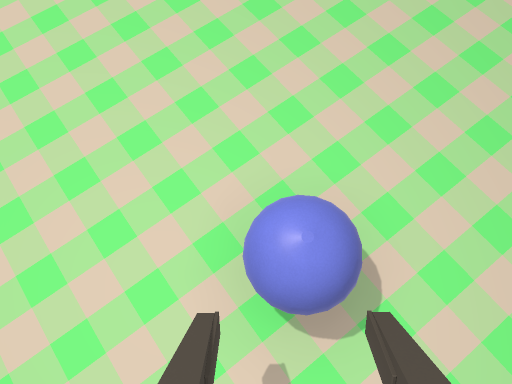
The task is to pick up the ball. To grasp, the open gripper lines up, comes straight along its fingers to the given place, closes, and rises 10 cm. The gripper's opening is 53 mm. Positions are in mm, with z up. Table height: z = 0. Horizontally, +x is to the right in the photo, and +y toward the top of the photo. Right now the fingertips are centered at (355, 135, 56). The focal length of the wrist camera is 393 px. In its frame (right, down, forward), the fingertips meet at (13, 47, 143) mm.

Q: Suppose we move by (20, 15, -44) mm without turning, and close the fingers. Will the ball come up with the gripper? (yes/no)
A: no

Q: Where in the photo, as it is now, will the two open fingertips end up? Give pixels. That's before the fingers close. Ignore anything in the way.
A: (272, 297) and (383, 296)

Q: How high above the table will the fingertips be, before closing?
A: 12 mm
